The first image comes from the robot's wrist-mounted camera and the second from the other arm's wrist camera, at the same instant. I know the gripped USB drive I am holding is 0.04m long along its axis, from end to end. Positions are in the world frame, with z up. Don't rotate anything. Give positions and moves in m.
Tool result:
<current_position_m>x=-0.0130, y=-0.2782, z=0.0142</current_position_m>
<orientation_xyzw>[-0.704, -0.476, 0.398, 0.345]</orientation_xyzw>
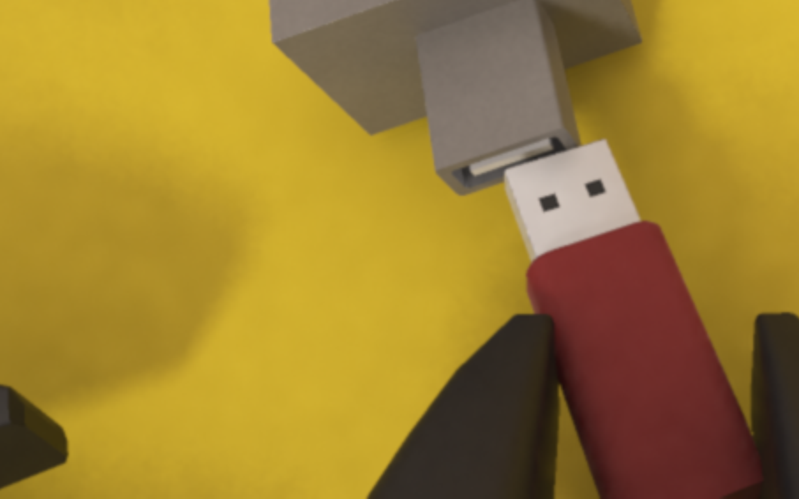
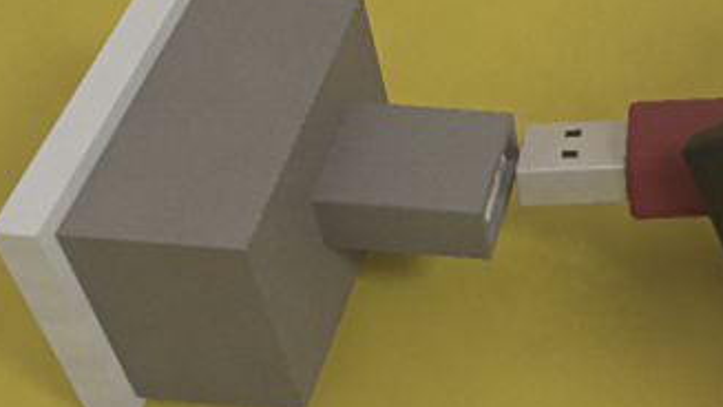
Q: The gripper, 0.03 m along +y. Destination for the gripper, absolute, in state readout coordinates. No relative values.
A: x=-0.0130, y=-0.2482, z=0.0142
